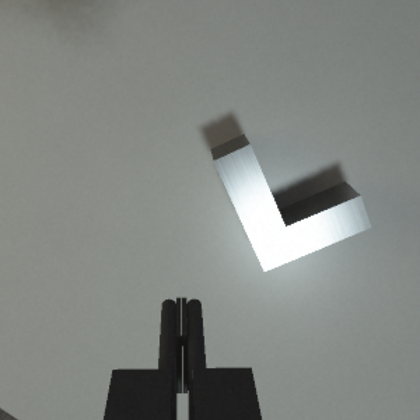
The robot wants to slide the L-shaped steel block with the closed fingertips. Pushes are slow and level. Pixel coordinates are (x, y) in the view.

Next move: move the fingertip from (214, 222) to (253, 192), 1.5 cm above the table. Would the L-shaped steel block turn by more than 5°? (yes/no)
yes

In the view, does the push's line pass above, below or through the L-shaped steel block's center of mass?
Above it

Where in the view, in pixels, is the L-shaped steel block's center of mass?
(280, 209)

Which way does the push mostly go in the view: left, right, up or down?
right
